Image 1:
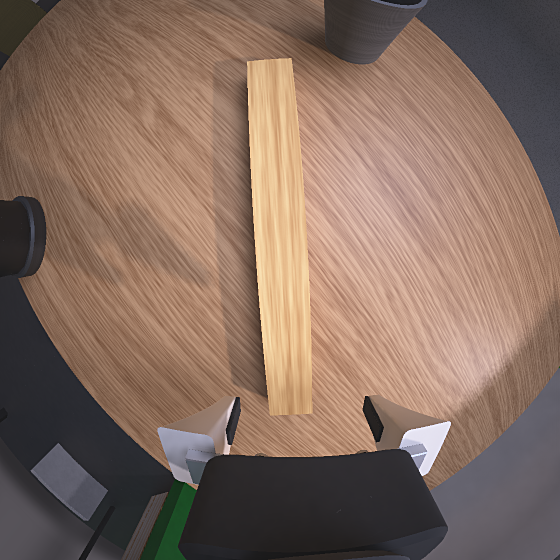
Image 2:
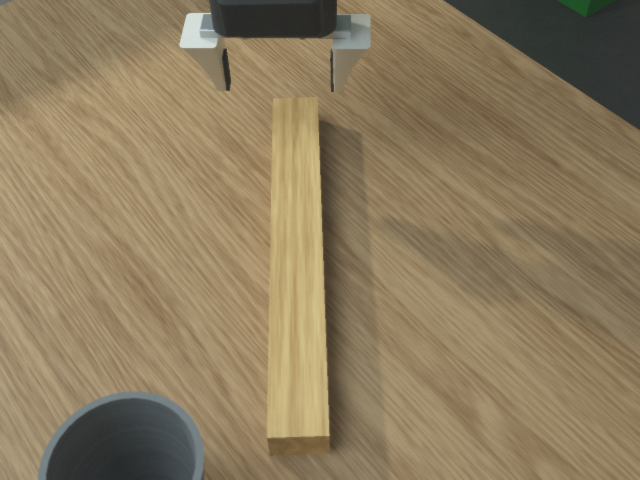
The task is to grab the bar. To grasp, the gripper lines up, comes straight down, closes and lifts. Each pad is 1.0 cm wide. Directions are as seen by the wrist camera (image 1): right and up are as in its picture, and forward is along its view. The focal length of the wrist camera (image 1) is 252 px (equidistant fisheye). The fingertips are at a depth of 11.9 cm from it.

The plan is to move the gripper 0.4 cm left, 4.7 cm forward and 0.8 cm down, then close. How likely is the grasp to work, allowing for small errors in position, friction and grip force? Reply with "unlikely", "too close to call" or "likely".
unlikely

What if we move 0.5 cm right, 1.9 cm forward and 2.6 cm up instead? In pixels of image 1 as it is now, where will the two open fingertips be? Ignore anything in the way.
(251, 348) and (364, 348)

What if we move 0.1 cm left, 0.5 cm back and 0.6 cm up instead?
(236, 398) and (365, 397)
